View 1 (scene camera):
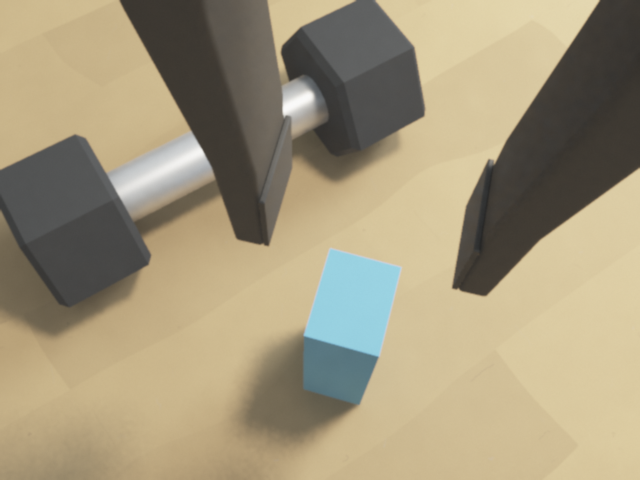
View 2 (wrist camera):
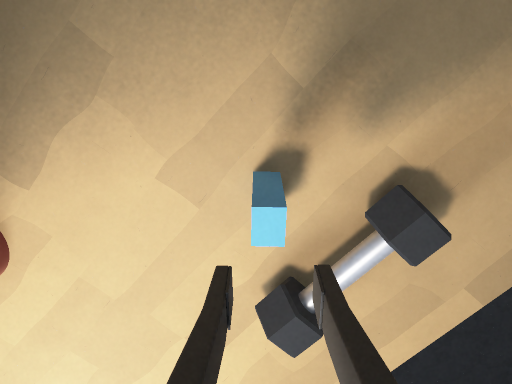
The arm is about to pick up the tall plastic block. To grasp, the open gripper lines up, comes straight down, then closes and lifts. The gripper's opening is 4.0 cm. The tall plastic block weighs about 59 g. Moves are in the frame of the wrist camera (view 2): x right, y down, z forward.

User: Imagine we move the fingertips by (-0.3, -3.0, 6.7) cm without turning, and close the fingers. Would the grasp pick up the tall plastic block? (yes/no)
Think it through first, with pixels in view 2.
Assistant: Open fingertips: (235, 214) and (292, 213)
Their height above the table: 8.8 cm
Way in: clear.
Between the pads: nothing. They close 0.6 cm short of it.
Answer: no

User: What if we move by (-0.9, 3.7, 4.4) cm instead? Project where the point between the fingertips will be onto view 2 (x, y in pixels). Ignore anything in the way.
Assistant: (254, 322)

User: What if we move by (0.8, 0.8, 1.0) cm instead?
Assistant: (286, 293)

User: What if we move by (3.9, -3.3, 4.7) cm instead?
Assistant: (330, 210)

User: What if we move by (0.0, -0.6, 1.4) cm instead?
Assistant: (271, 265)

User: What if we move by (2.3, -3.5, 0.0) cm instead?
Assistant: (319, 212)

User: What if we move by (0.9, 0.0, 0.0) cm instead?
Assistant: (291, 282)

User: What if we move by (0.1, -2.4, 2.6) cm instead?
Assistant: (273, 229)

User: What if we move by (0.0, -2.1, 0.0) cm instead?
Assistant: (272, 241)
